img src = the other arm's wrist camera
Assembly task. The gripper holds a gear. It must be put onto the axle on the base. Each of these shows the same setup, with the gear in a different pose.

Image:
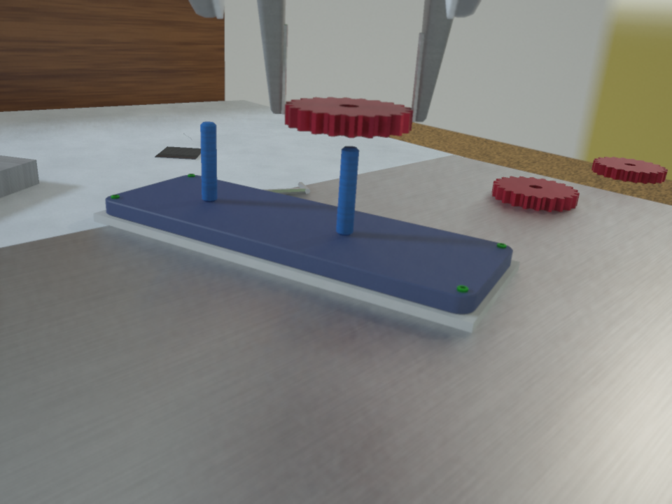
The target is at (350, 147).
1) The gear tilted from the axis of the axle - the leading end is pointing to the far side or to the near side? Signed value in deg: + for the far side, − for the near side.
0
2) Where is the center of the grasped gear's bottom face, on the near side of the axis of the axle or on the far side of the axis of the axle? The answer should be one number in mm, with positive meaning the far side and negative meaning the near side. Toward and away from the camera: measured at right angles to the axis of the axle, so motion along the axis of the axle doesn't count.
-1.4
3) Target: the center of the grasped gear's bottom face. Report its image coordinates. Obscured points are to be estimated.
(347, 125)
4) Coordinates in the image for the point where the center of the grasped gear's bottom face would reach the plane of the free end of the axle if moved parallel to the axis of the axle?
(346, 147)
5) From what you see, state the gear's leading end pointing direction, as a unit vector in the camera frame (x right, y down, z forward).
[-0.05, 0.93, 0.36]

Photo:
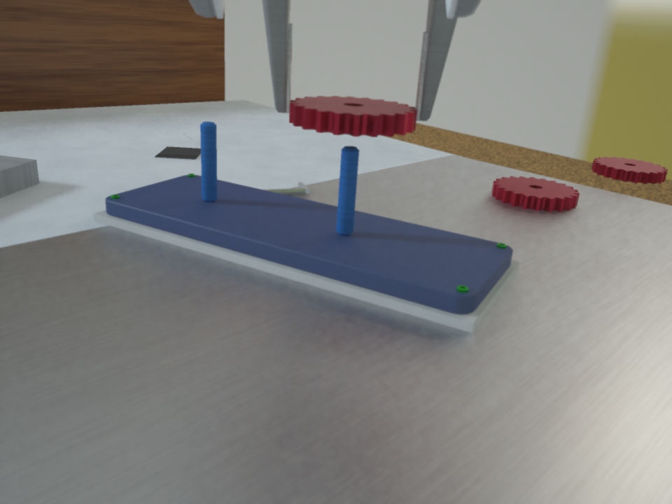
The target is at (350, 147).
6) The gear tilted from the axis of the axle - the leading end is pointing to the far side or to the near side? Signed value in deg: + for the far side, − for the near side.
0
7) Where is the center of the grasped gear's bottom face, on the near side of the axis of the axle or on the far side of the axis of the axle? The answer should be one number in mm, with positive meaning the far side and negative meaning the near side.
0.0
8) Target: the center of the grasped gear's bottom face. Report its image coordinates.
(352, 124)
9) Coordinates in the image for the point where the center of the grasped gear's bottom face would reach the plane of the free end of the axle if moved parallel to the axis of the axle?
(350, 147)
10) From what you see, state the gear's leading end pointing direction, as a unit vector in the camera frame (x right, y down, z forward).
[-0.06, 0.93, 0.36]

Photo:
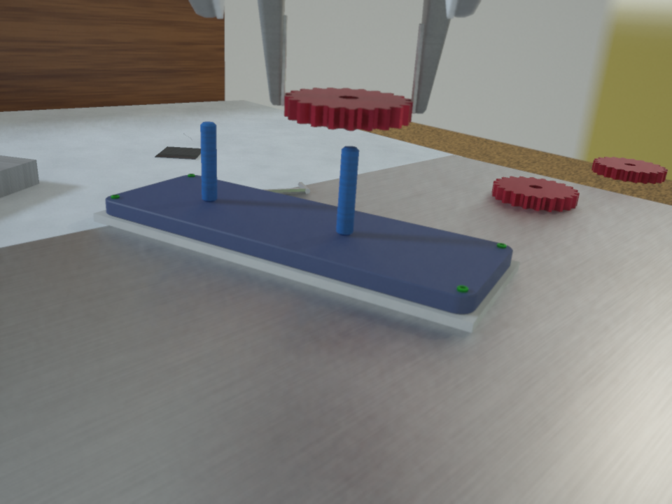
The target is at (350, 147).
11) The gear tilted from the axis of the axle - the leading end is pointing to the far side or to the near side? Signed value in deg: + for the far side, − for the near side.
+2
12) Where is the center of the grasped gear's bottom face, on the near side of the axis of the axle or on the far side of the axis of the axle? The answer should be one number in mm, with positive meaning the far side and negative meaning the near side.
-0.7
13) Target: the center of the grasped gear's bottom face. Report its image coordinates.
(347, 117)
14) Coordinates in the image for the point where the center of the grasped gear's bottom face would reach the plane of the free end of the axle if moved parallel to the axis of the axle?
(345, 147)
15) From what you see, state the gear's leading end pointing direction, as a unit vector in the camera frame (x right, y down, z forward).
[-0.05, 0.92, 0.39]

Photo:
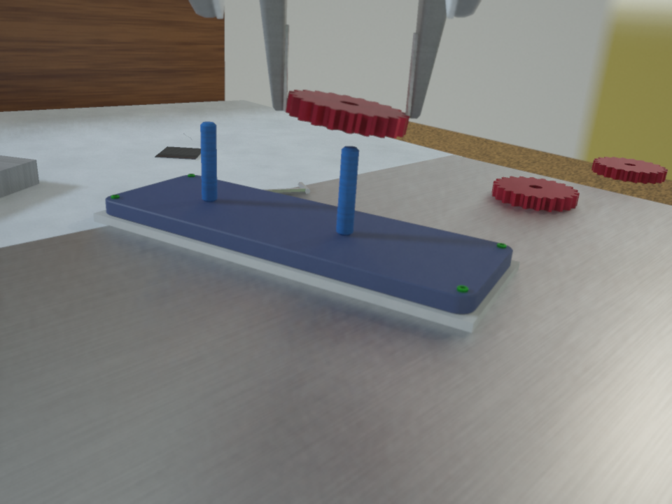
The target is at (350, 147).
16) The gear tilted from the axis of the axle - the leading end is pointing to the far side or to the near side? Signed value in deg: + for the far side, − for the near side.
0
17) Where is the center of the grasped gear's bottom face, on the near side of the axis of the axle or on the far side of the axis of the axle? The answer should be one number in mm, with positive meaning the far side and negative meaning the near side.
+8.9
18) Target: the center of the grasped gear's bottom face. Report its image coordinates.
(345, 122)
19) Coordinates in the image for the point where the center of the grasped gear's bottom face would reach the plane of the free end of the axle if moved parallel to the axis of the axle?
(344, 142)
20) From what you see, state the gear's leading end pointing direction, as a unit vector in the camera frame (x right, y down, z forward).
[-0.19, 0.91, 0.36]

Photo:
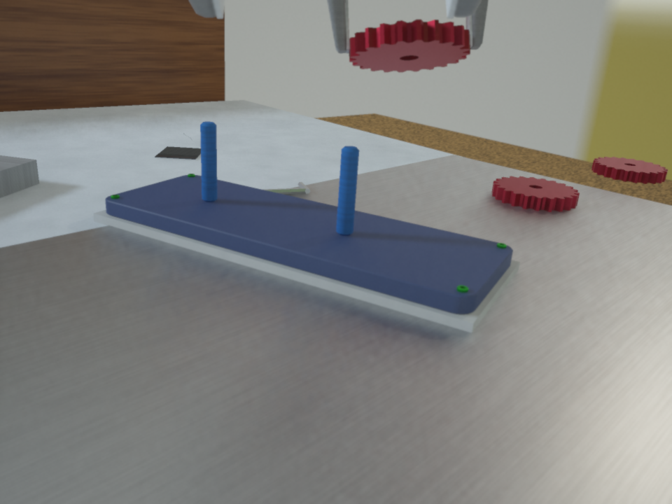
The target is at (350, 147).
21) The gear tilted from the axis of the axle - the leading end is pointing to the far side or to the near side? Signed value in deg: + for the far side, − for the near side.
-18
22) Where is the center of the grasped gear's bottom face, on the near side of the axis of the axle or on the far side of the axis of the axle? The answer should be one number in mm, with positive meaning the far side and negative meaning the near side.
+26.0
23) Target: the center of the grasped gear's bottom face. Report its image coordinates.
(409, 58)
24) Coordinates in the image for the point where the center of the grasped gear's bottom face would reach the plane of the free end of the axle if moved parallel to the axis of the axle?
(401, 139)
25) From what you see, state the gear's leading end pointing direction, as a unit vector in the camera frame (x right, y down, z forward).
[0.03, 1.00, 0.05]

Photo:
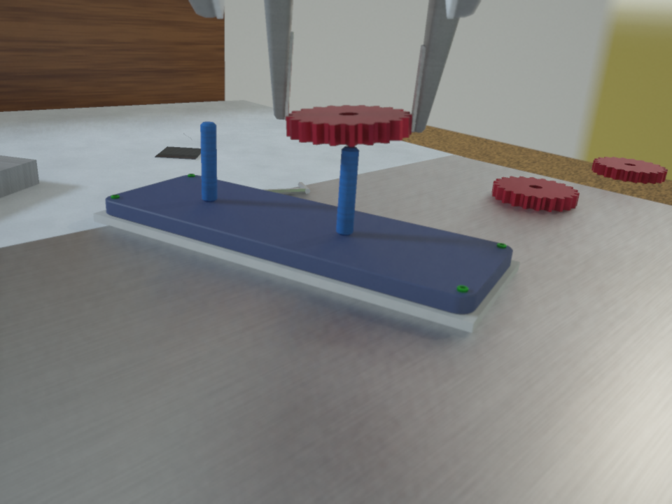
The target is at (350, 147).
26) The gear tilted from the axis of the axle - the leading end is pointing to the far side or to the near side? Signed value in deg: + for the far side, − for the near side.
0
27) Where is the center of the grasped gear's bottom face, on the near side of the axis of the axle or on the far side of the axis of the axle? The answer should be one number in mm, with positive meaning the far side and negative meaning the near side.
+1.5
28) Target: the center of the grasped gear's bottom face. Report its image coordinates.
(348, 133)
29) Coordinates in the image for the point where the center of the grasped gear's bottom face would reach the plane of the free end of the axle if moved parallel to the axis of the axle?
(347, 146)
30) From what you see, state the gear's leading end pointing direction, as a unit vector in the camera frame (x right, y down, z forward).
[0.01, 0.93, 0.37]

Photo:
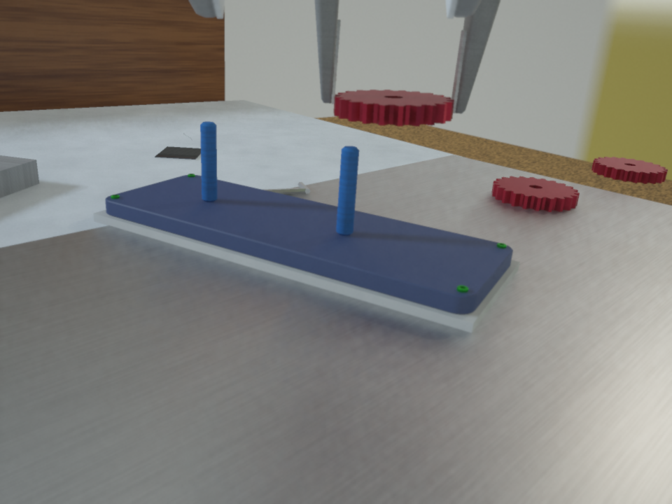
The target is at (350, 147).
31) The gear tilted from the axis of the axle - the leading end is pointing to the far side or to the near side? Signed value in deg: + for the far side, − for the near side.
0
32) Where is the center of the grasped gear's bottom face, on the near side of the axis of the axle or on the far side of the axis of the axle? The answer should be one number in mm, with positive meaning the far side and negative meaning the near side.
+19.9
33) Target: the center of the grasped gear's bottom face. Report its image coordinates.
(392, 115)
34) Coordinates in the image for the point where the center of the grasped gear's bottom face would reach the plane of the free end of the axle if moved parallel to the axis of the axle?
(390, 141)
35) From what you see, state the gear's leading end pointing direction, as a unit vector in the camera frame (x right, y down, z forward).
[-0.03, 0.93, 0.37]

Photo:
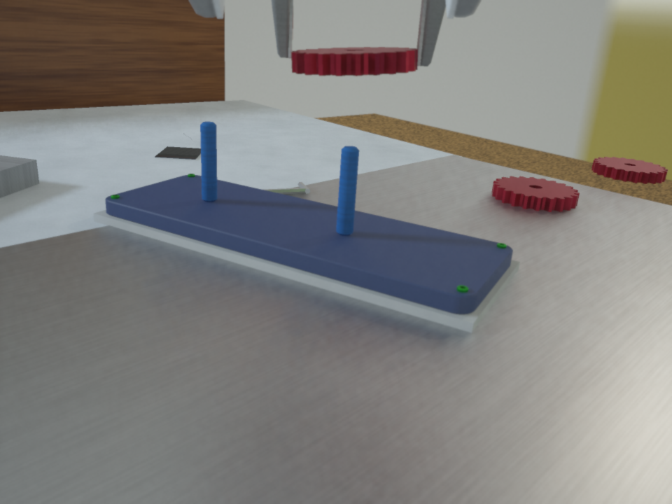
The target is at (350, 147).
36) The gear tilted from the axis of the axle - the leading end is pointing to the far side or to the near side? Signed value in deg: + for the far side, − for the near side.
0
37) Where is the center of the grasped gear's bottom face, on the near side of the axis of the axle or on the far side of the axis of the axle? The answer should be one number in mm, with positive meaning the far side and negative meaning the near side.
+10.5
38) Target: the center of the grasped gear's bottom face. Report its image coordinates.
(354, 70)
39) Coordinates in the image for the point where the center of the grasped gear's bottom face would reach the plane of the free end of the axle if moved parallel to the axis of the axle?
(349, 142)
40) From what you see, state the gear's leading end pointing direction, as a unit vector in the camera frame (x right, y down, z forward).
[0.02, 0.93, 0.36]
